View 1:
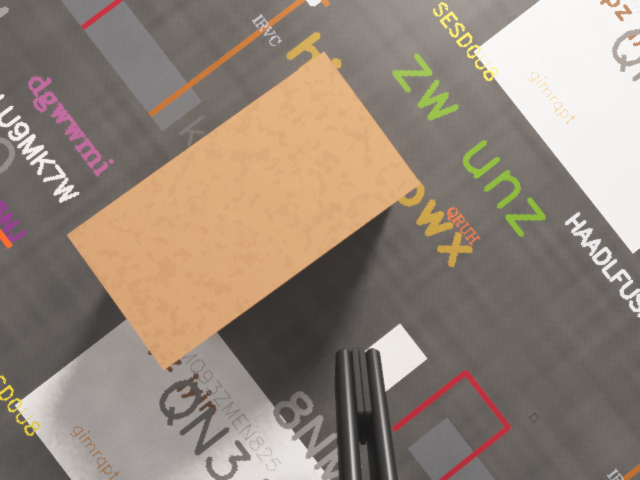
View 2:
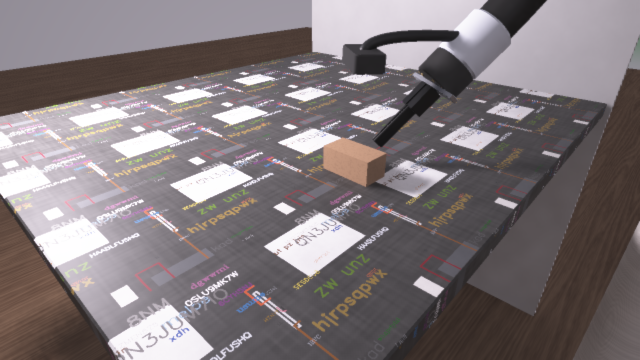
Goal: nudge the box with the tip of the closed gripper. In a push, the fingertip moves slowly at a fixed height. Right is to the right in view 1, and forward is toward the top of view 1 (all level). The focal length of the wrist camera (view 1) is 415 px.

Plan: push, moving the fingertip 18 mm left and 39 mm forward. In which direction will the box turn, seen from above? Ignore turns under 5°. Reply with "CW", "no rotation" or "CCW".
CCW
